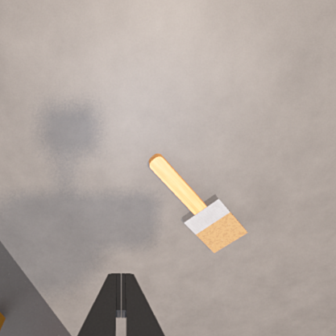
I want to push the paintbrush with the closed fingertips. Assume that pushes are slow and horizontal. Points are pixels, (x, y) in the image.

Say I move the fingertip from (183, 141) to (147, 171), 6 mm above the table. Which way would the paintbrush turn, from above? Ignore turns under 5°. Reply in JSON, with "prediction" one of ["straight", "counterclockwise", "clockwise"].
{"prediction": "counterclockwise"}
